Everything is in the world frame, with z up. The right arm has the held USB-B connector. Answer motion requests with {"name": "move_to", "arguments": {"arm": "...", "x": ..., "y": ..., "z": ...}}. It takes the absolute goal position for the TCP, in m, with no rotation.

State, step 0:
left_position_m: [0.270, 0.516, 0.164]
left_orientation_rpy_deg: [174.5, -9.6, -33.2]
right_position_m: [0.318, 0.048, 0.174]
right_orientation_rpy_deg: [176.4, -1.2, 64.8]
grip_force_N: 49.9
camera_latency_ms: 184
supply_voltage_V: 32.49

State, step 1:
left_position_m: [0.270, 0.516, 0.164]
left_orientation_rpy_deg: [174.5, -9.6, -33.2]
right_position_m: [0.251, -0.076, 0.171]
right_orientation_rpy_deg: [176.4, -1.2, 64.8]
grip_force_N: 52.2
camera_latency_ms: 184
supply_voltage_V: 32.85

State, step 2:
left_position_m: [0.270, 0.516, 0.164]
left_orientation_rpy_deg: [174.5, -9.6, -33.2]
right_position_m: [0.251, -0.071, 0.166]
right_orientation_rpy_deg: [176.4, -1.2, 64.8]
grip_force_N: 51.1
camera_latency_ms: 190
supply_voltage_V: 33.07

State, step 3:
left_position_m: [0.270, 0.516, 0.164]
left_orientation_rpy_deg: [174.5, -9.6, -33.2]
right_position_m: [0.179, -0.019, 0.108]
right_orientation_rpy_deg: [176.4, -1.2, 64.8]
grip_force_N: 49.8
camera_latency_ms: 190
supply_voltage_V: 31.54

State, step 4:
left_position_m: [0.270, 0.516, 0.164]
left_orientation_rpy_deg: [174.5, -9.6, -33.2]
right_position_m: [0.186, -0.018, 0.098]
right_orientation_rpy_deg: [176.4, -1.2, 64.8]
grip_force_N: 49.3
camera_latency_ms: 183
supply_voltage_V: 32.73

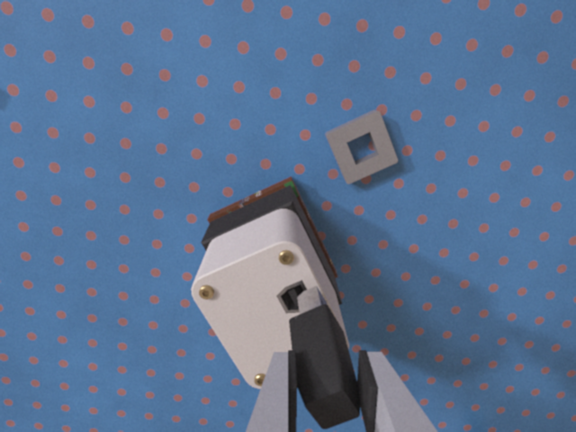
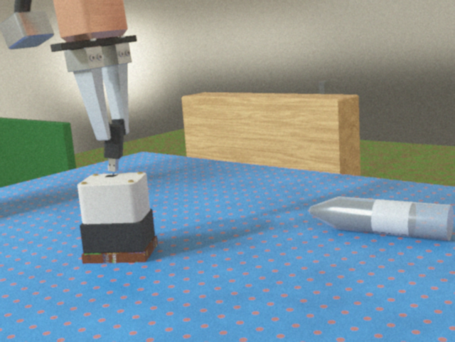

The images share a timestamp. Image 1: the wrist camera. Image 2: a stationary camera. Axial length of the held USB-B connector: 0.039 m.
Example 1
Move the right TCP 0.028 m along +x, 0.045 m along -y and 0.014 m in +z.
{"name": "move_to", "arguments": {"arm": "right", "x": 0.214, "y": -0.063, "z": 0.112}}
